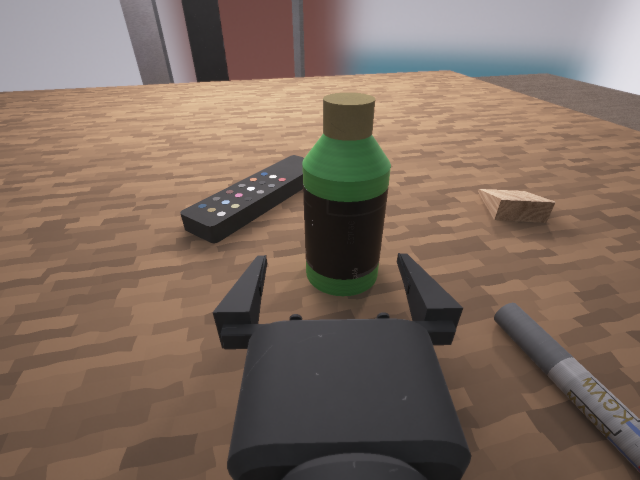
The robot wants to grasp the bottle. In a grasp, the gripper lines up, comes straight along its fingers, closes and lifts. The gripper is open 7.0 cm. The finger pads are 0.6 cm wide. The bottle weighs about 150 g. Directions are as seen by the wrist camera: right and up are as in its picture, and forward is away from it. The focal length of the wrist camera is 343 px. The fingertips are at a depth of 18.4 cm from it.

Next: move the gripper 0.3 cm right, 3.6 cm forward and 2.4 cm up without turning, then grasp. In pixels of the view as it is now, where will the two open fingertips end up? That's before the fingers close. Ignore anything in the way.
(279, 219) and (388, 217)

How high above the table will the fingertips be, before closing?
5.0 cm

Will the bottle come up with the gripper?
Yes.

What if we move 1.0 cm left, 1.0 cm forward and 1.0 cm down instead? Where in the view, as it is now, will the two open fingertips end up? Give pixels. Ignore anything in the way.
(251, 276) and (375, 274)

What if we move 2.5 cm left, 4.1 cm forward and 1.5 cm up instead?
(237, 232) and (344, 231)

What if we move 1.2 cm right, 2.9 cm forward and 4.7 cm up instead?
(293, 180) and (406, 178)

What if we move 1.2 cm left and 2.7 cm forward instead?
(254, 257) and (368, 255)
